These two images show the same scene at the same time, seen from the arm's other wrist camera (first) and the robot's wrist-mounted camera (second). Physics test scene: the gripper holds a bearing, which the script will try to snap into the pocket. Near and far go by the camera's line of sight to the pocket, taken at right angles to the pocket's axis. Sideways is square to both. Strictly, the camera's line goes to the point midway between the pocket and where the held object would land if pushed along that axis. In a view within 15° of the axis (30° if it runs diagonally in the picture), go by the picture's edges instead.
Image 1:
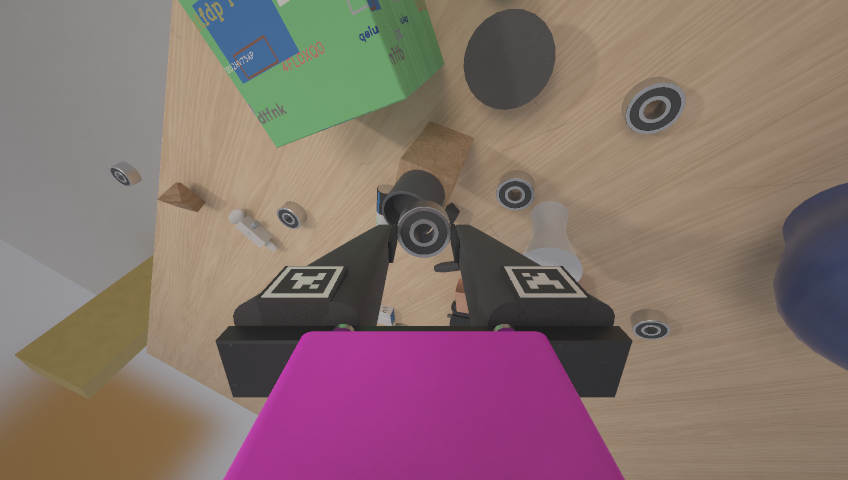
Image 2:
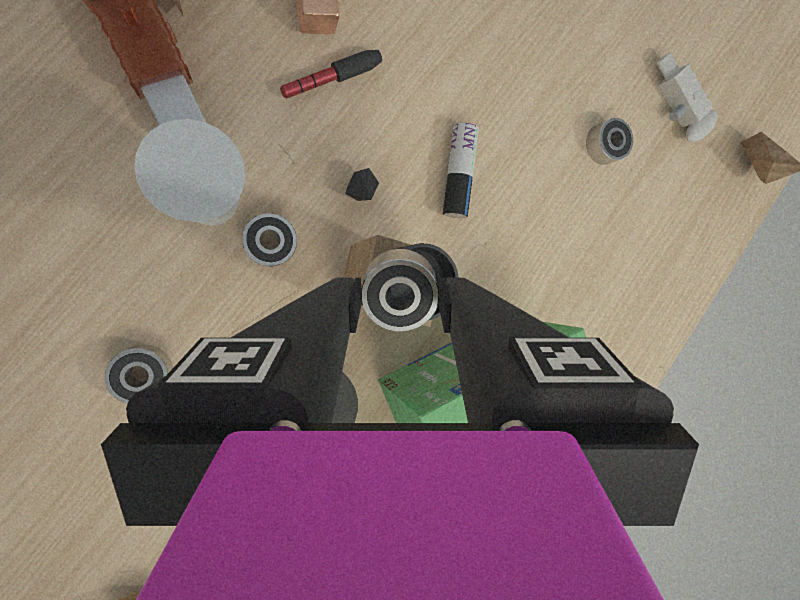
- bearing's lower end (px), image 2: [399, 284]
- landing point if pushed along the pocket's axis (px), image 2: [395, 283]
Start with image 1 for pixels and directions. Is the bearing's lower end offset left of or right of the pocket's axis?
right
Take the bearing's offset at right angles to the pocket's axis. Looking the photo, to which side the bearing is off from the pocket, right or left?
Right
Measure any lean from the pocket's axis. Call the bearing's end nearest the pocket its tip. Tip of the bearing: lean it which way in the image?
Right
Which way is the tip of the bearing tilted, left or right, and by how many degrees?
Left, 7.3 degrees
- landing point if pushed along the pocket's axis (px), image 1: [427, 218]
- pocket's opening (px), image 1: [407, 215]
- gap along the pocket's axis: 6 mm
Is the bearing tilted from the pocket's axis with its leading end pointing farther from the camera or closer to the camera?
farther
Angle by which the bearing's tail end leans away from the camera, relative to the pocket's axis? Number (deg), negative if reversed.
-24.5
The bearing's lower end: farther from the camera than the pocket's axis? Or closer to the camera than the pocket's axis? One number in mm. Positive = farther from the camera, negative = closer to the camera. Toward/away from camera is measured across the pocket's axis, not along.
-5
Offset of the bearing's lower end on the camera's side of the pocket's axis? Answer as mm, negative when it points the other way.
+5
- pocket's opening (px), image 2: [423, 282]
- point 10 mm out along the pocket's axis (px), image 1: [400, 226]
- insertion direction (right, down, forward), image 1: [0.29, -0.63, 0.72]
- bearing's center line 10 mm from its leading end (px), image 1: [424, 231]
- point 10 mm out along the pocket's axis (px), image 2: [433, 282]
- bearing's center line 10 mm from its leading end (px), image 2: [399, 294]
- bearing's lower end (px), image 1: [424, 224]
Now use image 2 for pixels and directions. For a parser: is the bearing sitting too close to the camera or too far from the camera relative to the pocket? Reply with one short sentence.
It is too close to the camera.
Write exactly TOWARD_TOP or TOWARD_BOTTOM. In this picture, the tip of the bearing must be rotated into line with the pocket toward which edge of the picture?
TOWARD_BOTTOM
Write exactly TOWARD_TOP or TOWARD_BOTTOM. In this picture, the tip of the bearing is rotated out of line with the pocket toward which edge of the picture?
TOWARD_TOP
